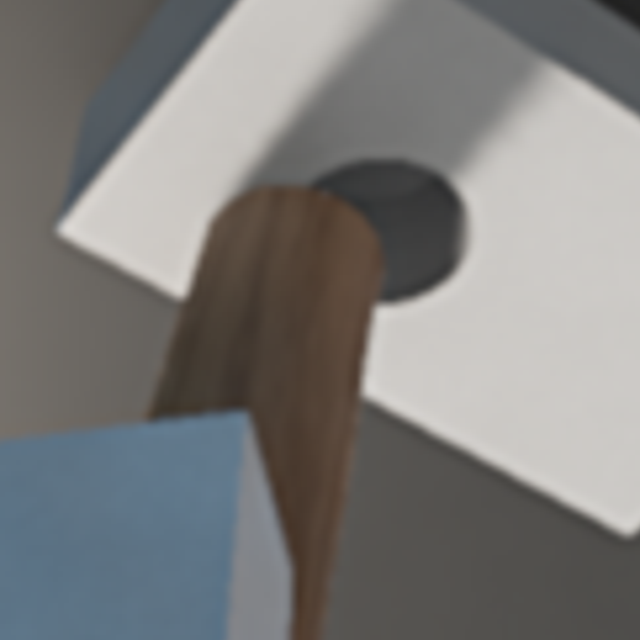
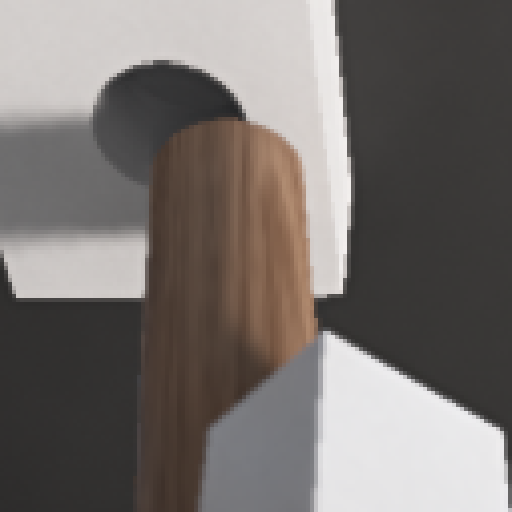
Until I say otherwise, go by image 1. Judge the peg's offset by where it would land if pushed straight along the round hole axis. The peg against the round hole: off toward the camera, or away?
away
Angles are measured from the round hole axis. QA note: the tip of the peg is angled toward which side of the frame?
Right
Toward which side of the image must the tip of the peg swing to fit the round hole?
Left
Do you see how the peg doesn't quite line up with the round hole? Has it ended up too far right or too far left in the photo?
It's ended up too far left.
